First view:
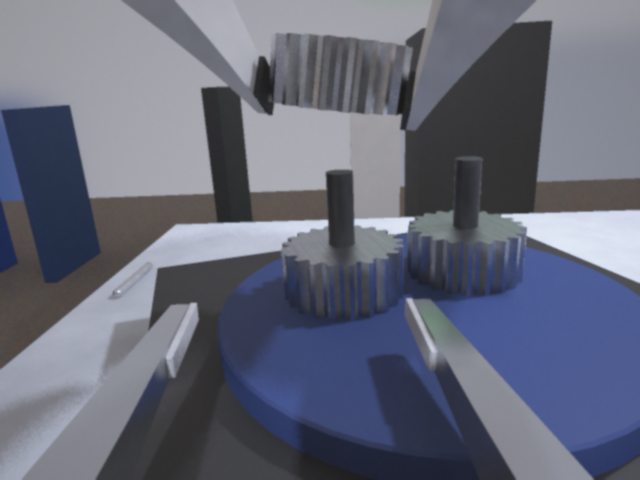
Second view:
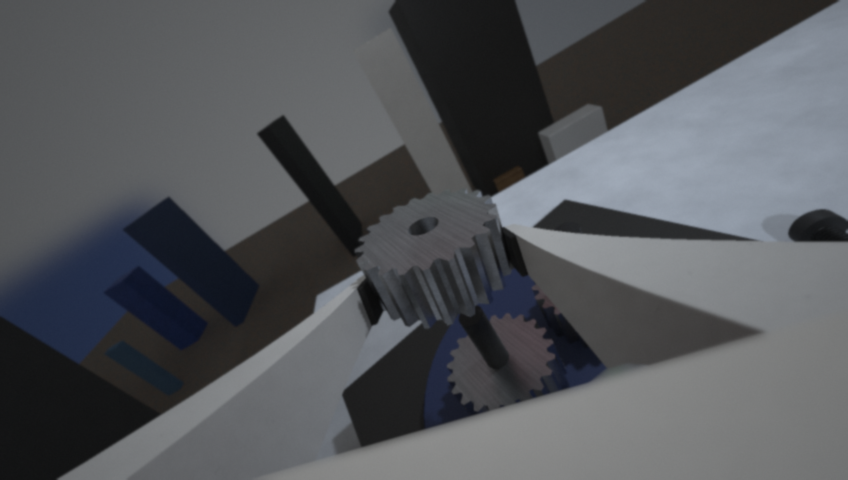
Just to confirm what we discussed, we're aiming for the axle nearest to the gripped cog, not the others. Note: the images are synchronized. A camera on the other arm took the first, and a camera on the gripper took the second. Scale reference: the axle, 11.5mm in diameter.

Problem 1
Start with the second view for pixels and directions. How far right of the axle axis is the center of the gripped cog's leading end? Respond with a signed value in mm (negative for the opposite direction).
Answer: -1
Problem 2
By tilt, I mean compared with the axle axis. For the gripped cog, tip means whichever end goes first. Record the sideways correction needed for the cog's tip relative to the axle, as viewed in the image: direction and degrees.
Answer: Right, 8°
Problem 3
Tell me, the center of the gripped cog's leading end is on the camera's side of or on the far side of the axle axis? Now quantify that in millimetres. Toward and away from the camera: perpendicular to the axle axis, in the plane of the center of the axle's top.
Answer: 1 mm to the camera's side
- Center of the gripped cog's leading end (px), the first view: (335, 106)
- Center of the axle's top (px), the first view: (339, 171)
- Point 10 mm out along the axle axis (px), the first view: (338, 147)
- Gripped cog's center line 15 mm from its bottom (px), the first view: (339, 66)
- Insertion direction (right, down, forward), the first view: [0.05, 0.95, 0.31]
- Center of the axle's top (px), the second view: (470, 315)
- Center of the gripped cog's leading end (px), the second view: (443, 275)
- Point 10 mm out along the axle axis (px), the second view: (461, 300)
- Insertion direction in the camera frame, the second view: [0.47, 0.74, 0.48]
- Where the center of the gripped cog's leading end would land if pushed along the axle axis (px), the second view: (470, 318)
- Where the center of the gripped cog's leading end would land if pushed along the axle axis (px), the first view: (337, 172)
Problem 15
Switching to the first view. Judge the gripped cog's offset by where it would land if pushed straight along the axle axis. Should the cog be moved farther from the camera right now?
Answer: Yes
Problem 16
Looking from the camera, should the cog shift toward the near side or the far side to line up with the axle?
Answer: Far side
